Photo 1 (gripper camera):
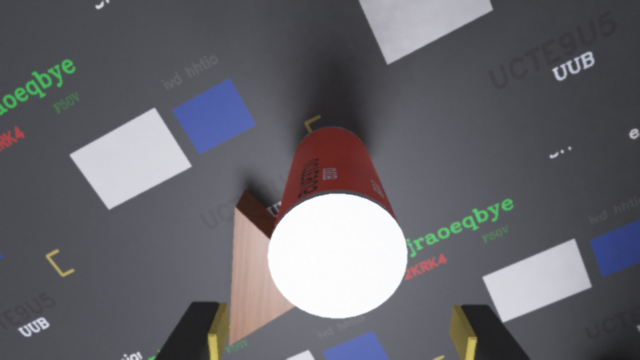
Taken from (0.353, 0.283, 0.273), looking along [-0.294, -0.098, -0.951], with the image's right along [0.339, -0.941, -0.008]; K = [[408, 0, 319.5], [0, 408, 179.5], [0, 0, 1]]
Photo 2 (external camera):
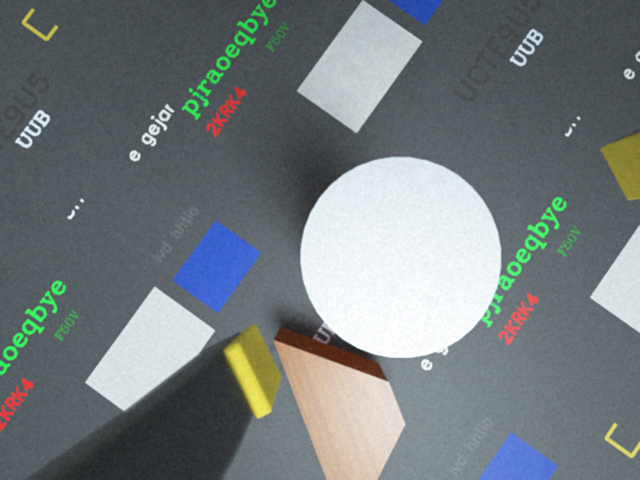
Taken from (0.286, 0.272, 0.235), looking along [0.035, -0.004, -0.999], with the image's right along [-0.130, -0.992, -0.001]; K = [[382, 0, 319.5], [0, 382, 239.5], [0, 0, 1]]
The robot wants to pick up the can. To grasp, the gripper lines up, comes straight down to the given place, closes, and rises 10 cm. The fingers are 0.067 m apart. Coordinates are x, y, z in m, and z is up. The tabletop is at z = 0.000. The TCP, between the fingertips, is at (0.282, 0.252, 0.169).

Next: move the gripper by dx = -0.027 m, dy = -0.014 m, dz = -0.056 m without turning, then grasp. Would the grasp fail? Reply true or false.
true

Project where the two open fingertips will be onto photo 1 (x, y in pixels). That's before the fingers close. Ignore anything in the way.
(268, 294) and (415, 296)

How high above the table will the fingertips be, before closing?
0.112 m

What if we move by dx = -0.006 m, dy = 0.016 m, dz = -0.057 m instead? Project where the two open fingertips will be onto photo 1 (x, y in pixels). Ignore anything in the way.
(219, 234) and (372, 236)

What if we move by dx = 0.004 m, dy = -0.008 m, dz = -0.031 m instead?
(272, 261) and (451, 263)
